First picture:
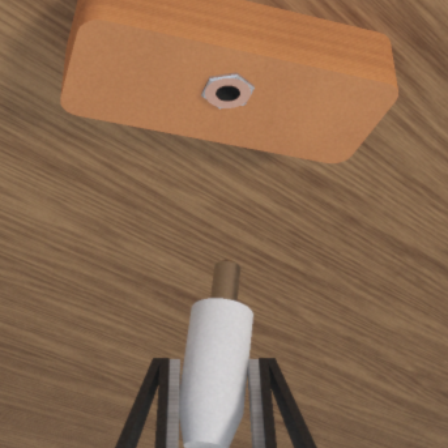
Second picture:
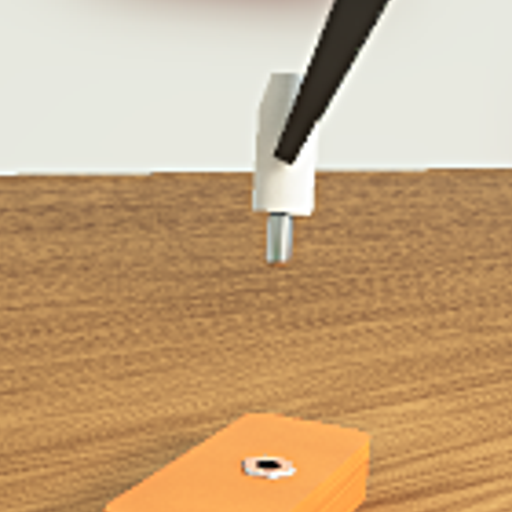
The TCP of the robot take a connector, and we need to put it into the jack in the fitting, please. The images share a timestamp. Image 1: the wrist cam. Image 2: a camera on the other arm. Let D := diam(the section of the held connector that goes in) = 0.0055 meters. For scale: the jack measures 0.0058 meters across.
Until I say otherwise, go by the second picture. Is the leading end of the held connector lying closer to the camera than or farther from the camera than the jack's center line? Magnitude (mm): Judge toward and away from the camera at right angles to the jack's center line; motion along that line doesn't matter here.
0.8 mm farther
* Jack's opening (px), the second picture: [268, 465]
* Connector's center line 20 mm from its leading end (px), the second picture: [284, 167]
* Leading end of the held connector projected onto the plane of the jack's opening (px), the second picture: [265, 463]
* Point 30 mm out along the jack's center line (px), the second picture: [276, 334]
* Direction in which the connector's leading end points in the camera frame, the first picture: [0.12, -0.86, 0.50]
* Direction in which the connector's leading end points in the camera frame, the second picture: [-0.09, 0.97, 0.21]
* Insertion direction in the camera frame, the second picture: [-0.09, 0.94, 0.33]
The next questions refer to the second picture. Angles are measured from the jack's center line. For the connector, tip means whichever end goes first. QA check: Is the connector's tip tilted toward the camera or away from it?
The tip is tilted 7.1° toward the camera.
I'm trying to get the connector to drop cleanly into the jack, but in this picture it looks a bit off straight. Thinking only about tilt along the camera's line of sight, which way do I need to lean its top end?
Toward the camera
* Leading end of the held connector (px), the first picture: [228, 264]
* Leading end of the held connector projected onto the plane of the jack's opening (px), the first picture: [224, 95]
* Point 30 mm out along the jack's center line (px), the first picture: [230, 201]
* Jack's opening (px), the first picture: [227, 93]
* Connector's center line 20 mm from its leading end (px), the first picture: [217, 354]
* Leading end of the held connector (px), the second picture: [277, 264]
